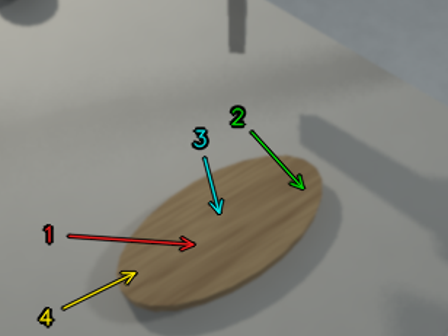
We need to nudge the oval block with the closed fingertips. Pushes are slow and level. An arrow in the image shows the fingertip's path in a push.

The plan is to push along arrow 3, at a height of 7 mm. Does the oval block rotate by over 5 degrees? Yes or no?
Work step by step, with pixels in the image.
The push goes from (204, 158) to (219, 212).
In the image, it goes mostly down.
The center of mass is at (224, 228).
The push's line passes through the center of mass.
Pushing down, through the center of mass, slides it with almost no turn.
Answer: No
